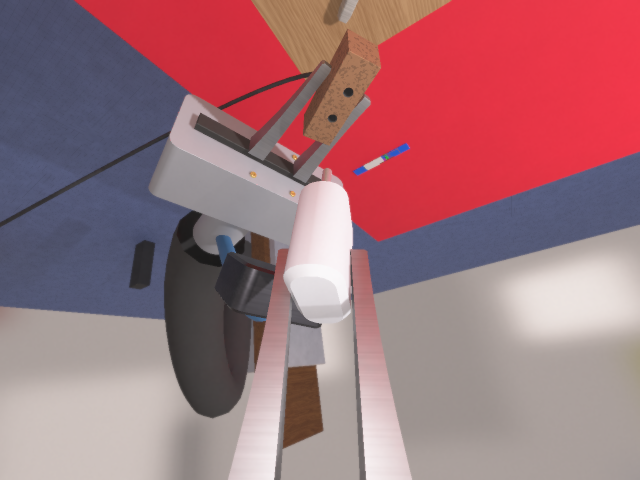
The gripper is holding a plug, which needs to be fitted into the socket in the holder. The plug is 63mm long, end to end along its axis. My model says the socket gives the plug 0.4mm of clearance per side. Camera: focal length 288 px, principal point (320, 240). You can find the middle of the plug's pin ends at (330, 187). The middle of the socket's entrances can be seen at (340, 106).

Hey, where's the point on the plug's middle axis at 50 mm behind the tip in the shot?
(321, 272)

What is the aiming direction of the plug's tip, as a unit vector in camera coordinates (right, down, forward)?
[0.09, -0.76, 0.64]

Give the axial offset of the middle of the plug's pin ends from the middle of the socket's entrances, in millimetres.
60.6 mm

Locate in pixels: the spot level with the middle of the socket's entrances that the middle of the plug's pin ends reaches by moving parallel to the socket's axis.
(329, 107)

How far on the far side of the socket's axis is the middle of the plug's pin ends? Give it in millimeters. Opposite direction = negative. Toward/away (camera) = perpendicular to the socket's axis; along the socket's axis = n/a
0.5

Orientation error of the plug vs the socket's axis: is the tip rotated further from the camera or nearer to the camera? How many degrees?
Further, 11 deg

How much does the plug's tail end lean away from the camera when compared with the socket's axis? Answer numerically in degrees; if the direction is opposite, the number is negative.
-11

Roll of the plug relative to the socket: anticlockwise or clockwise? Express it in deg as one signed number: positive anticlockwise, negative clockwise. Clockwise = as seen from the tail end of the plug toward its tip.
36

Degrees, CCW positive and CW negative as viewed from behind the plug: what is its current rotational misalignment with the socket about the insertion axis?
36°

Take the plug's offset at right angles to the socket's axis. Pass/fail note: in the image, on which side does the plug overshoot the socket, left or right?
Left

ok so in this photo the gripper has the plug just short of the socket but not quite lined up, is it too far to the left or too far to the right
too far to the left

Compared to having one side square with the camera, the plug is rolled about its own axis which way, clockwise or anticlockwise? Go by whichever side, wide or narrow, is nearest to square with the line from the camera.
Anticlockwise

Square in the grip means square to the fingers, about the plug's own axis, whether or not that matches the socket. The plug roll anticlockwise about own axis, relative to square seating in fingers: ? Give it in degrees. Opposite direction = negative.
10

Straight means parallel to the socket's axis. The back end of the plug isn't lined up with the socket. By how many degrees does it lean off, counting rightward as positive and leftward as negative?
-4°

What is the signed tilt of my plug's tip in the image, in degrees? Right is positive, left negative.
4°
